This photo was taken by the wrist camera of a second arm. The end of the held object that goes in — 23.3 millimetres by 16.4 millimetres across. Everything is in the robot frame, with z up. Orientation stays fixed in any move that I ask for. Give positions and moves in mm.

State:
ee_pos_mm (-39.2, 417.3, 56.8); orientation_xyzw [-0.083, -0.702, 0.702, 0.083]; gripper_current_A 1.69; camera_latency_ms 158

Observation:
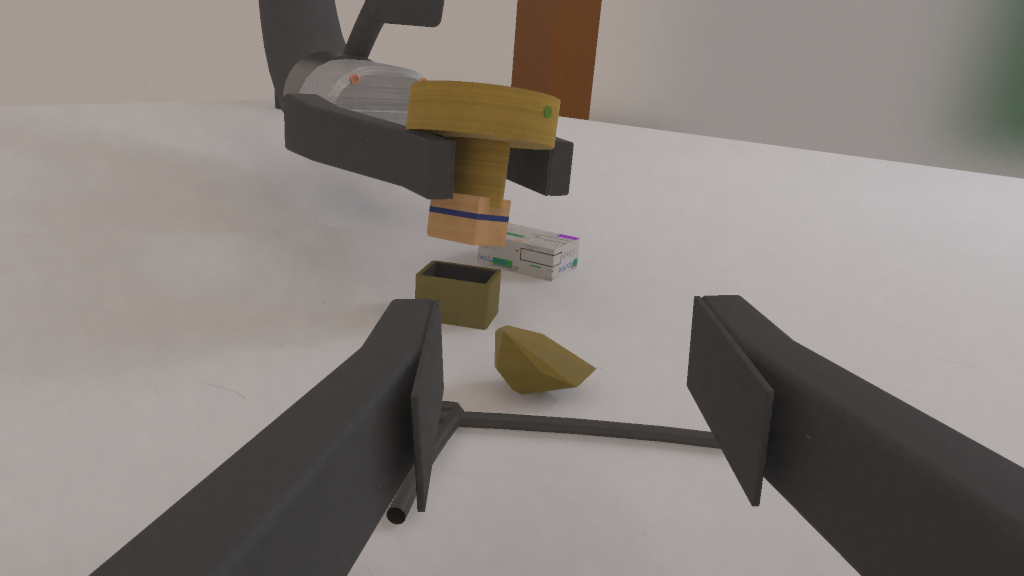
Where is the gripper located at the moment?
(-39.2, 417.3, 56.8)

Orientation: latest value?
[-0.083, -0.702, 0.702, 0.083]

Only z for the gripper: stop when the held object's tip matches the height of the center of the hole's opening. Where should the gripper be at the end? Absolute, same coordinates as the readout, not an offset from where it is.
(-39.2, 417.3, 43.6)

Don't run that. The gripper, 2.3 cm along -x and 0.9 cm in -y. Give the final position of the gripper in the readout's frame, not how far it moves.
(-62.2, 408.3, 56.8)
